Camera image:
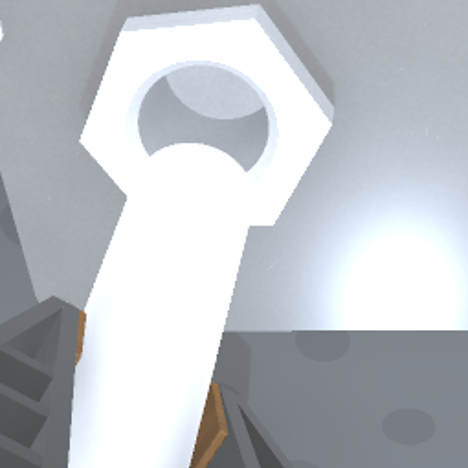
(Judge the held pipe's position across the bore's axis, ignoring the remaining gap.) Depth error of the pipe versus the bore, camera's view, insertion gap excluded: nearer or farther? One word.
nearer
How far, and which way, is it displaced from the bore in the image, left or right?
2.0 mm right
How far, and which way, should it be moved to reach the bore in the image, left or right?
2.0 mm left
